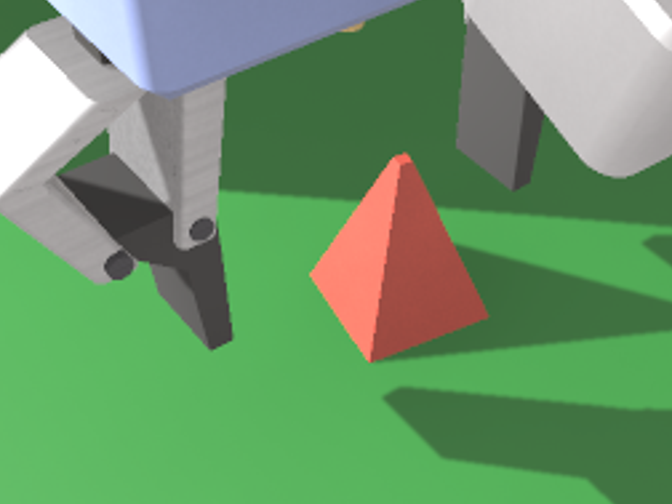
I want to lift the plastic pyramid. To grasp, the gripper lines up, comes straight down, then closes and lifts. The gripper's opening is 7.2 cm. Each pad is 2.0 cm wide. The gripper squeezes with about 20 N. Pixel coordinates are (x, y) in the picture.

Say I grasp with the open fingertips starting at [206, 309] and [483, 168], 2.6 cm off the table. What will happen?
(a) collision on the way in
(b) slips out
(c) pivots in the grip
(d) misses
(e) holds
e
